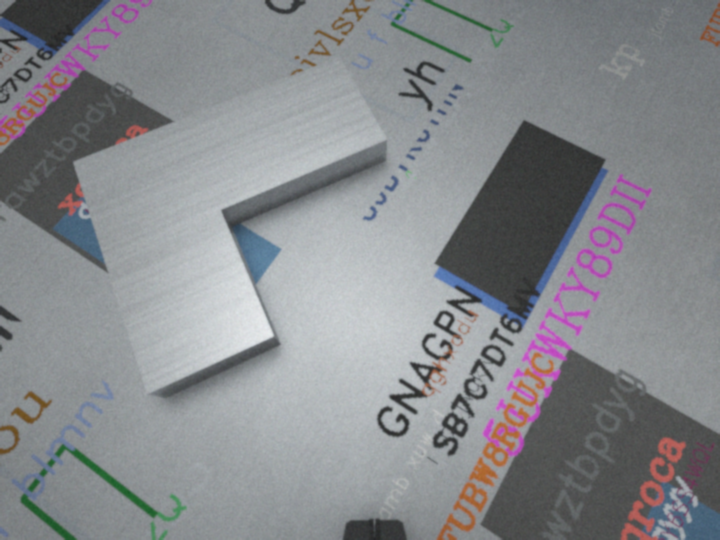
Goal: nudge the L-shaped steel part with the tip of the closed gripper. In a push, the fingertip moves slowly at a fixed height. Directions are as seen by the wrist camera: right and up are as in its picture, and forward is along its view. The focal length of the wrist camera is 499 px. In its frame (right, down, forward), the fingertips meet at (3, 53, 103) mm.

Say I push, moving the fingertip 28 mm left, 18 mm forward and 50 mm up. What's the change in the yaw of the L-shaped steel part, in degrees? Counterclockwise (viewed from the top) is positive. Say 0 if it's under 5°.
0

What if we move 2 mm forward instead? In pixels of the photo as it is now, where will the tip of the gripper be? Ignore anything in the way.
(374, 523)

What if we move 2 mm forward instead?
(374, 521)

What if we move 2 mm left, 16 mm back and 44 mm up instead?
(363, 324)
